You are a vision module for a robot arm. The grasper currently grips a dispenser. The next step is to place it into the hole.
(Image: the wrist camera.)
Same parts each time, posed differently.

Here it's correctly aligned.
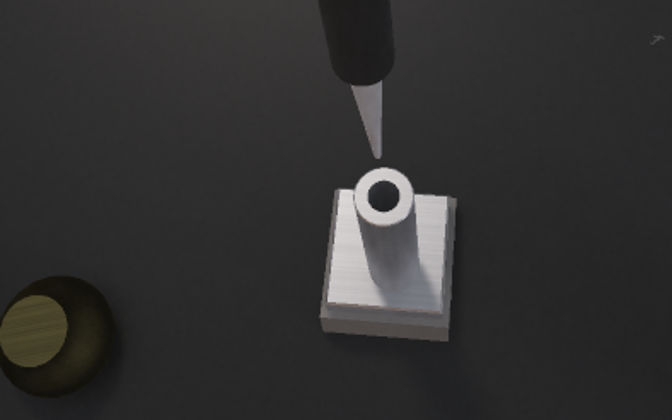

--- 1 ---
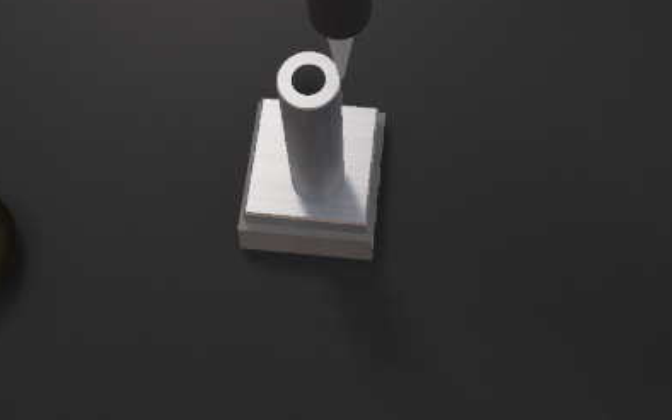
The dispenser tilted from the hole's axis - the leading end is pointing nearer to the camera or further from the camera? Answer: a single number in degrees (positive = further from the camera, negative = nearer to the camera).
11

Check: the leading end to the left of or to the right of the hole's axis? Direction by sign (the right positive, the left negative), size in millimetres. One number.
8.3
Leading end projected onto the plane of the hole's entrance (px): [341, 77]
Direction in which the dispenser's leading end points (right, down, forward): [-0.04, 0.35, 0.93]

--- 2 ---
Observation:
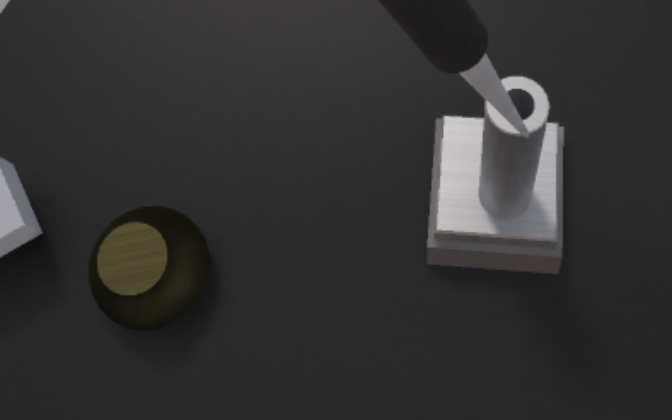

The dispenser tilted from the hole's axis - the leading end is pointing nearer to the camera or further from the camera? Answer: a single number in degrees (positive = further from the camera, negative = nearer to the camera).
5

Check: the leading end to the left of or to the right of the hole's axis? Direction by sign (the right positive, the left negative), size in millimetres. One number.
3.3
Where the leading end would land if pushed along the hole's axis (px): [523, 151]
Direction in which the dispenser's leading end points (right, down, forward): [0.34, 0.47, 0.82]

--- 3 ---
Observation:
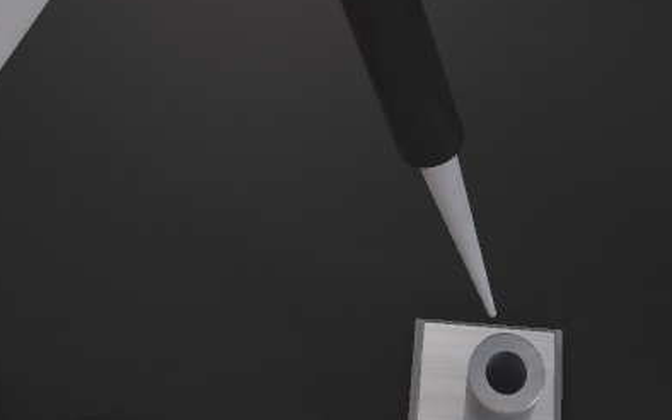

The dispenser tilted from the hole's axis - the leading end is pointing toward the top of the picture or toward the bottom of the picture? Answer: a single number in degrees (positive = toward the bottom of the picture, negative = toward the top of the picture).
21

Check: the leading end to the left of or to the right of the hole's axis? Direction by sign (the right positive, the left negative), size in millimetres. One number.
-2.4
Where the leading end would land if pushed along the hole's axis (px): [492, 314]
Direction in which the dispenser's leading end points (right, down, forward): [0.25, 0.77, 0.58]

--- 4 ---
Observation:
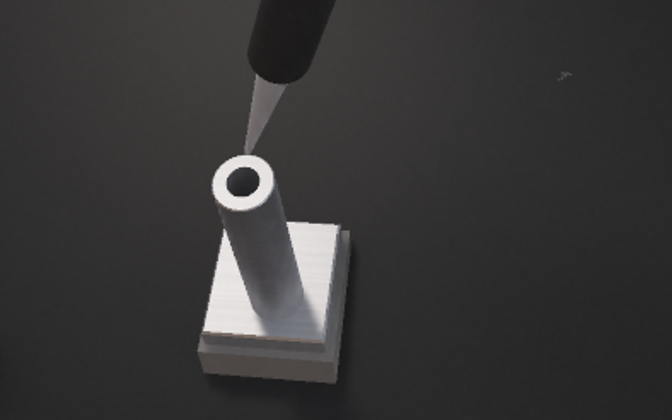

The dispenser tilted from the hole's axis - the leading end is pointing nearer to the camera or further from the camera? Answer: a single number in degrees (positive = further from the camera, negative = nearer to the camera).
14

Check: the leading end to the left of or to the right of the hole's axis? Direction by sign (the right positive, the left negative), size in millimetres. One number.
3.1
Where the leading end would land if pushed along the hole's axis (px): [258, 191]
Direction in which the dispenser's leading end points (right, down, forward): [-0.23, 0.51, 0.83]

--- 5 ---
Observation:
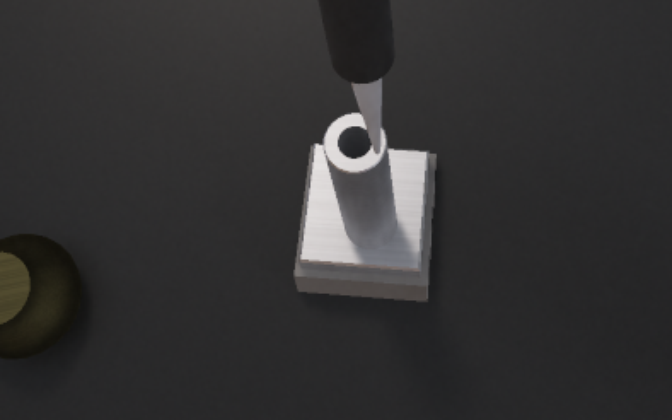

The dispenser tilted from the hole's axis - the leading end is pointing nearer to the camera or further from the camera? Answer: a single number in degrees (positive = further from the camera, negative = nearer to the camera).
0

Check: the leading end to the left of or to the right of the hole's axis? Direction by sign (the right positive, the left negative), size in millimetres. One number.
5.1
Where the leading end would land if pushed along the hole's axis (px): [379, 165]
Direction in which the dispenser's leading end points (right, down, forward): [0.04, 0.51, 0.86]

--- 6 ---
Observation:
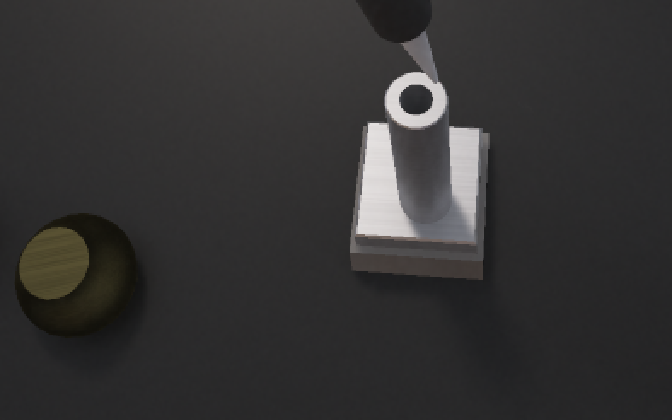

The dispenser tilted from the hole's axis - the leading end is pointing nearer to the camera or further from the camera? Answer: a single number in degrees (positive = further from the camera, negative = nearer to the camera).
12

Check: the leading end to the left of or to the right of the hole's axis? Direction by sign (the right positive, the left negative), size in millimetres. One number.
5.3
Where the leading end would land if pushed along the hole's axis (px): [436, 98]
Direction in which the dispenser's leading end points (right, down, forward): [0.16, 0.36, 0.92]

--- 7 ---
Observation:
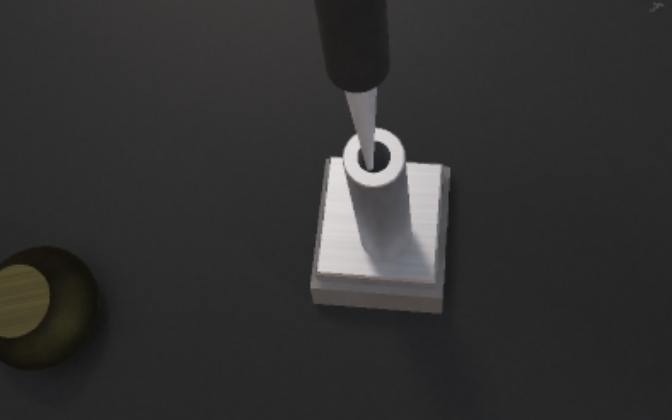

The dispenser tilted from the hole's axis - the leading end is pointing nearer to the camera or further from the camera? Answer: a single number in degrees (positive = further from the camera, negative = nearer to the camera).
-1

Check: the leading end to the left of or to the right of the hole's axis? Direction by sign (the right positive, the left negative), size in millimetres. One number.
-1.4
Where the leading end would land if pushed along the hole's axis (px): [373, 188]
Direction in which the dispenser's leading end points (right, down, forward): [0.02, 0.54, 0.84]
